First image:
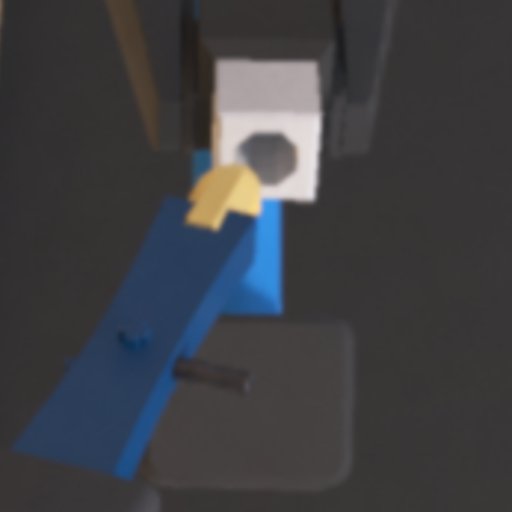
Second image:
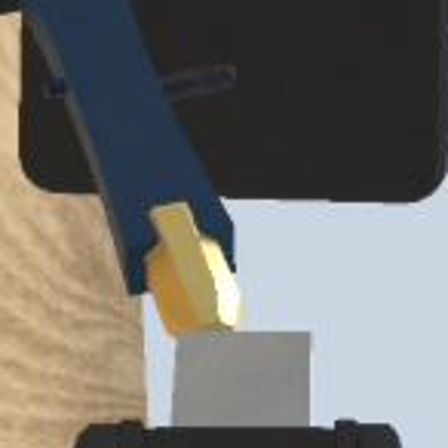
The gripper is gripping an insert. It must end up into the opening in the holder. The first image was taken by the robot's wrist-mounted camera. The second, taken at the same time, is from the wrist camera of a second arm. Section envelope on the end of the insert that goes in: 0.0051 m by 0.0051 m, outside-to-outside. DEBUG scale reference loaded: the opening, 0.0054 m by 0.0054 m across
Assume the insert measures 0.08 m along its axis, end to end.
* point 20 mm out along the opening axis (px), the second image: (253, 168)
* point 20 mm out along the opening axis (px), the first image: (272, 300)
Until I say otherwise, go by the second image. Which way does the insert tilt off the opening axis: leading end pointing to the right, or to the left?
right
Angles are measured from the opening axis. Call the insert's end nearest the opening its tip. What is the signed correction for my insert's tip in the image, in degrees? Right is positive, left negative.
-18.4°
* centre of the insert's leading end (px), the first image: (239, 179)
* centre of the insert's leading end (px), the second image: (212, 337)
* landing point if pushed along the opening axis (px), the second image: (210, 373)
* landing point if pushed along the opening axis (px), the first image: (238, 158)
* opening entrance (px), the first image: (266, 158)
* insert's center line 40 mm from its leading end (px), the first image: (67, 476)
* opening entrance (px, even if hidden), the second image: (245, 373)
